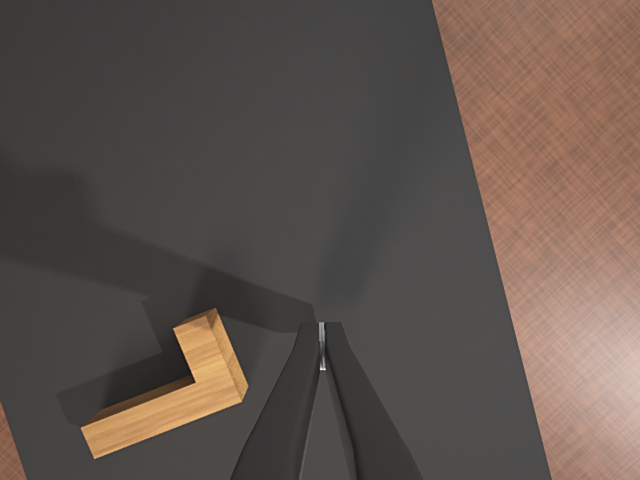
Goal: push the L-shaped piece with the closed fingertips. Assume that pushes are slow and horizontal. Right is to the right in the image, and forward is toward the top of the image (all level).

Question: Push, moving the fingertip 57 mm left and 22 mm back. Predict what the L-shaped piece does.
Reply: It slides along with almost no turn.

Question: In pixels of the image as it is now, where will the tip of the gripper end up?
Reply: (200, 382)

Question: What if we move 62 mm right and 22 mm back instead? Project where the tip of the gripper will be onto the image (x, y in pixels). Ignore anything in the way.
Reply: (454, 380)

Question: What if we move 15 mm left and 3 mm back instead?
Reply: (289, 341)
